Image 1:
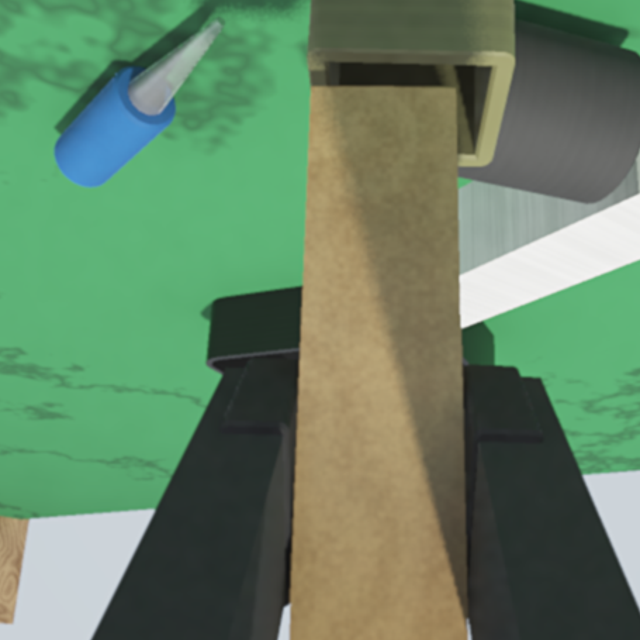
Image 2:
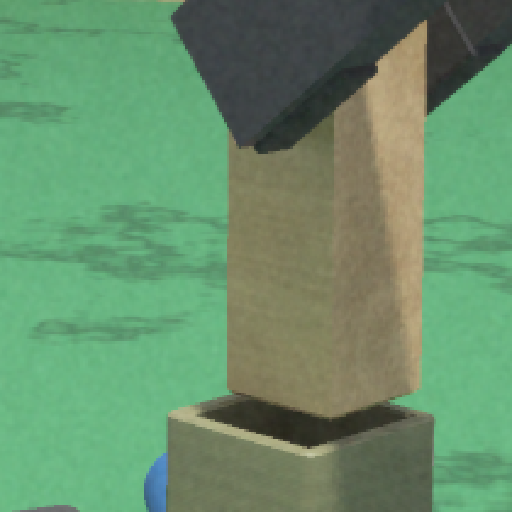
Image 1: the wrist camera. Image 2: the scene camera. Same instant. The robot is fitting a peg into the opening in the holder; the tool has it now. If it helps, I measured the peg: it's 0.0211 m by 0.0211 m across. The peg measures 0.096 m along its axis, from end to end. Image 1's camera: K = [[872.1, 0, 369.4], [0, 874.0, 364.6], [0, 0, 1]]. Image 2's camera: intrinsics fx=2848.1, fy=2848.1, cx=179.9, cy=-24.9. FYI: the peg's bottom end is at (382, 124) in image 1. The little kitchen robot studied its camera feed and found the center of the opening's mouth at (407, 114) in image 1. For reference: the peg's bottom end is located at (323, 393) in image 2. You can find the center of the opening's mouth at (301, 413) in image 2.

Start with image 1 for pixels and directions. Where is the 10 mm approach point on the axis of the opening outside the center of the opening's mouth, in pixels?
(406, 169)

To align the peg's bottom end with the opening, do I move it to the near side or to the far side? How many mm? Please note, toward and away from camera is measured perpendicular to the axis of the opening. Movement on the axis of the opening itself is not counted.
Far side, 1.1 mm

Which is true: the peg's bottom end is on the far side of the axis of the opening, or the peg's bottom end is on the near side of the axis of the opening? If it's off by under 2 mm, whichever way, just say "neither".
neither

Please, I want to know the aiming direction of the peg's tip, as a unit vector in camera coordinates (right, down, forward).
[0.01, -0.95, 0.32]

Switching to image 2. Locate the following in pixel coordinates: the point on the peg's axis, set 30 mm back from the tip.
(325, 202)

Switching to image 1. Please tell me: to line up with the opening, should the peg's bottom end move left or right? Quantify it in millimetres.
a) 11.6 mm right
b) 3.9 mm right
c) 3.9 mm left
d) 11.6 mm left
b

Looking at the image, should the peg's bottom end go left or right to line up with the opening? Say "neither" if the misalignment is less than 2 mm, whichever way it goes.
Right

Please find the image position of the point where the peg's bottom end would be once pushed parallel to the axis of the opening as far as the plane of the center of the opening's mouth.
(383, 110)

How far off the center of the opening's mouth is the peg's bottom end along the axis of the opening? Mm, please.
2.7 mm

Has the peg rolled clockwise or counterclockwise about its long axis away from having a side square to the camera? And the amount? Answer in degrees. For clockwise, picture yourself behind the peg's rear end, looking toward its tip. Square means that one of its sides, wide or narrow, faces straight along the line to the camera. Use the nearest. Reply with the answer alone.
Clockwise, 0.2 degrees

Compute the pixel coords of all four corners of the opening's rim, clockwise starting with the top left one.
(328, 64), (492, 68), (474, 157), (335, 154)

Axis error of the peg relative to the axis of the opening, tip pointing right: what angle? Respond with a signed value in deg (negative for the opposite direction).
-1.2

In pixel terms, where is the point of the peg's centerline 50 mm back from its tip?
(379, 435)

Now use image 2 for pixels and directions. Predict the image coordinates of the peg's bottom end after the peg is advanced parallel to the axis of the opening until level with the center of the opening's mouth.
(323, 410)

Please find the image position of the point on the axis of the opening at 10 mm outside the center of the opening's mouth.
(302, 350)

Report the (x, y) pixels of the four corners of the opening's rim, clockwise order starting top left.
(190, 412), (294, 383), (412, 415), (308, 446)
